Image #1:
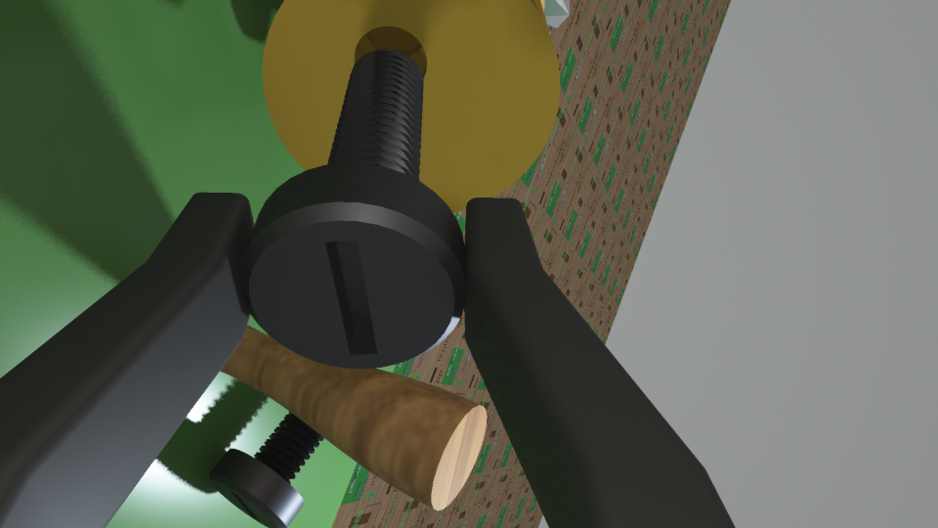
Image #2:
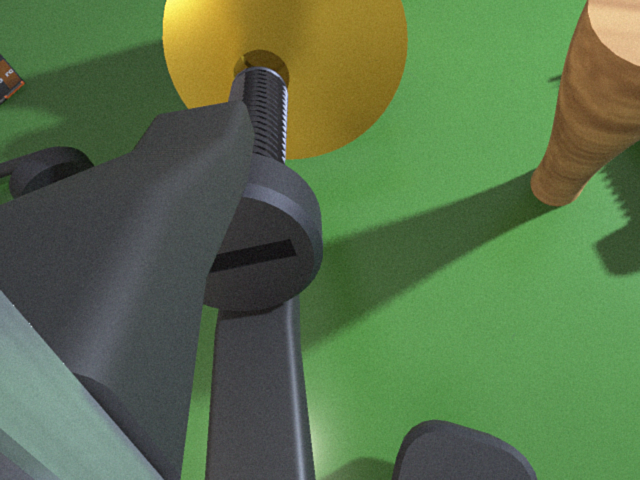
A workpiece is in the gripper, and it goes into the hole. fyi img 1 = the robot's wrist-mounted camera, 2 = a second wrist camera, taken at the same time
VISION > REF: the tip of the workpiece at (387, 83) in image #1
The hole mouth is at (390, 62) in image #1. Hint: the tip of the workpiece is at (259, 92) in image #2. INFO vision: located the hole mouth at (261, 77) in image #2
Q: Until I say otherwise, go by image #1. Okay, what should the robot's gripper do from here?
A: It's lined up and straight, so push it straight in.
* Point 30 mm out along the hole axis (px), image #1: (381, 113)
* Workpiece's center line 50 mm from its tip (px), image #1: (370, 188)
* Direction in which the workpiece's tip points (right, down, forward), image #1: [-0.03, -0.65, 0.76]
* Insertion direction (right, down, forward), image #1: [-0.02, -0.65, 0.76]
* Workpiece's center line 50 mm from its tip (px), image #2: (248, 172)
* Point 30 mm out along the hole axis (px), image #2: (256, 116)
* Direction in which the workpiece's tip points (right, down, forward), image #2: [-0.03, -0.65, 0.76]
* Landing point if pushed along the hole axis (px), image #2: (261, 77)
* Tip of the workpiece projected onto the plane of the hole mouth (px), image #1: (390, 63)
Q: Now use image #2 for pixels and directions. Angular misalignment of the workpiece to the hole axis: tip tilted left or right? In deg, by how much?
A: Right, 1 degree
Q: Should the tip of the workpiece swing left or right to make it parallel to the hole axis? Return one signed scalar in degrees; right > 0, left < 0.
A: -1
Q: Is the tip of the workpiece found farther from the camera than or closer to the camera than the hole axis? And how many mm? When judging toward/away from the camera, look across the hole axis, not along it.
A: 0.0 mm
